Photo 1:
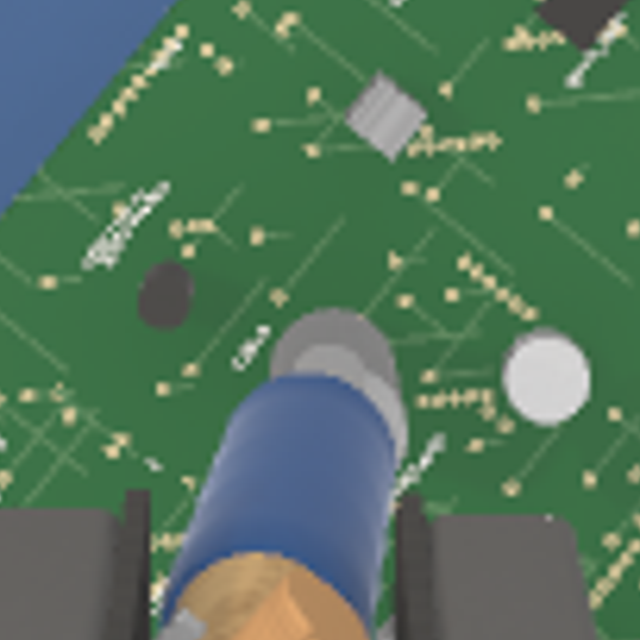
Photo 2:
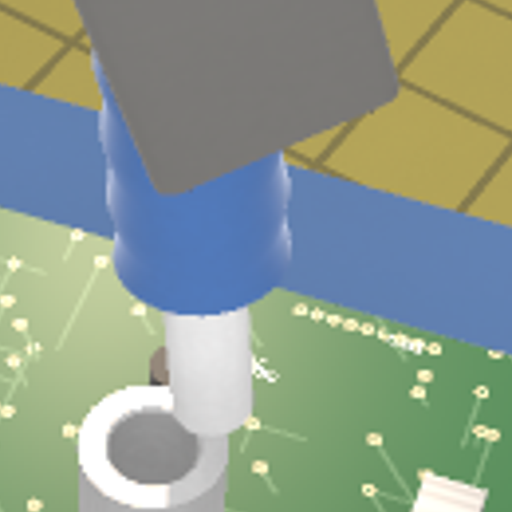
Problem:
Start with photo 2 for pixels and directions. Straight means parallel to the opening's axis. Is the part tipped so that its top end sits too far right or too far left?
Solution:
left
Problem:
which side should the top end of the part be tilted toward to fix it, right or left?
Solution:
right
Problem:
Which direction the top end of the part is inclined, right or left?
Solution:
It is inclined to the left.
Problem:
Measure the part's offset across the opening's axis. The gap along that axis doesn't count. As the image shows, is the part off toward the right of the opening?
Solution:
Yes
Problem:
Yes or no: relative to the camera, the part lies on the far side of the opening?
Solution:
Yes
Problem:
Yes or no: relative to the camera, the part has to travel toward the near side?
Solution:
Yes
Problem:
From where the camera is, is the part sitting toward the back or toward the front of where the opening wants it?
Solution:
back
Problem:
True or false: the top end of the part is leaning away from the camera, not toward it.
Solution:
True
